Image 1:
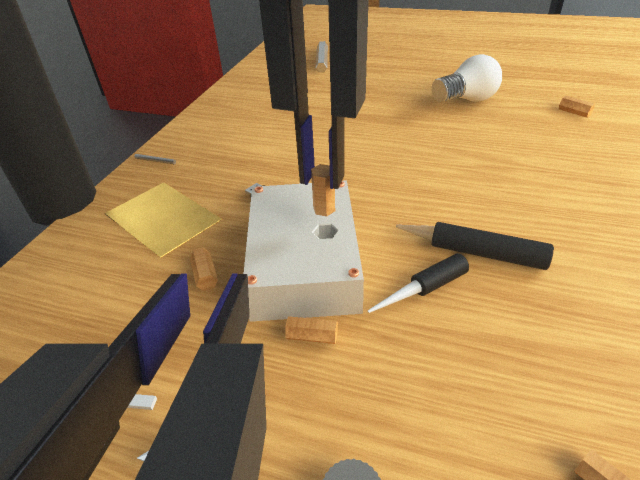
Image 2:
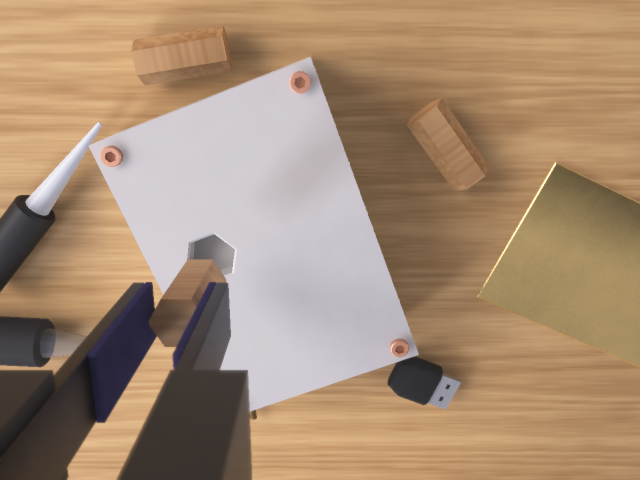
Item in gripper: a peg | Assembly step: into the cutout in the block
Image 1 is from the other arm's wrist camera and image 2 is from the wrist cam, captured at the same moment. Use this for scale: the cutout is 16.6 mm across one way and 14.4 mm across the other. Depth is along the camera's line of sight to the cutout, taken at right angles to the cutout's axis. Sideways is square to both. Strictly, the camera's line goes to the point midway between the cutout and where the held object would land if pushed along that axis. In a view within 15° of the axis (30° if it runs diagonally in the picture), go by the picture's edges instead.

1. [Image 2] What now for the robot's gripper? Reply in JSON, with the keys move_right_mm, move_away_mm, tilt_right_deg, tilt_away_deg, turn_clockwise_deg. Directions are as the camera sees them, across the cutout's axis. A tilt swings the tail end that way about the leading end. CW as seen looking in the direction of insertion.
{"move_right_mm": -0.1, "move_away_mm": 0.0, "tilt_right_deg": 1, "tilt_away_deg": 1, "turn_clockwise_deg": -21}
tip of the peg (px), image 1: [324, 209]
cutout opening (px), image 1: [325, 231]
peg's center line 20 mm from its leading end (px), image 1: [323, 184]
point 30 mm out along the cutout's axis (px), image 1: [323, 195]
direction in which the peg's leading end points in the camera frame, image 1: [0.04, 0.73, 0.68]
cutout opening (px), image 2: [211, 258]
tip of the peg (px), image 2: [201, 280]
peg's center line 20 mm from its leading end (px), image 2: [186, 306]
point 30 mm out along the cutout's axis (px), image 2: [194, 295]
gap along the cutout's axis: 19 mm
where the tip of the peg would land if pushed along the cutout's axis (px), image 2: [211, 258]
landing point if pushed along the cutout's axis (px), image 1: [325, 231]
